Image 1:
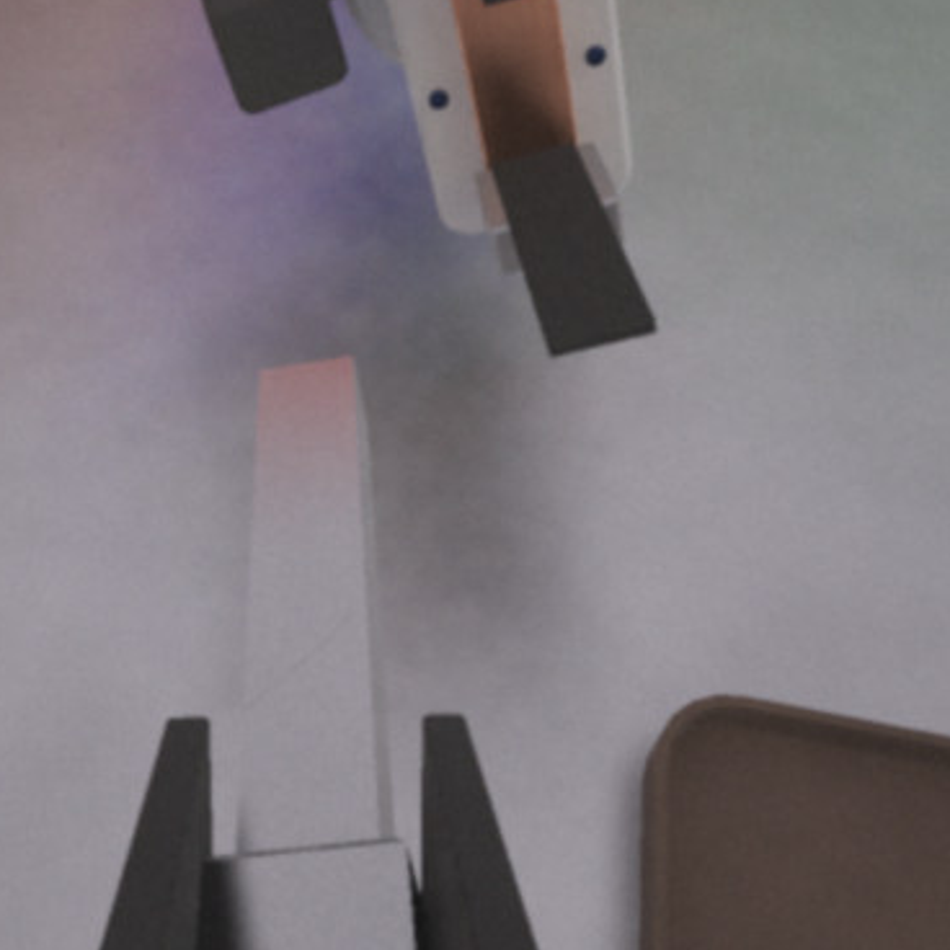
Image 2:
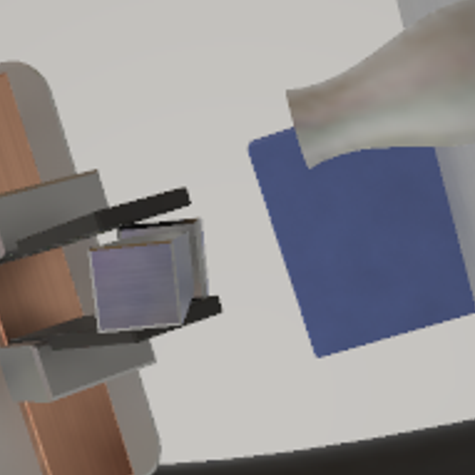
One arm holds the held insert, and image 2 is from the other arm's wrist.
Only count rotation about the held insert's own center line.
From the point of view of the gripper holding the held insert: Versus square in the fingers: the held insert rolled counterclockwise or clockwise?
counterclockwise
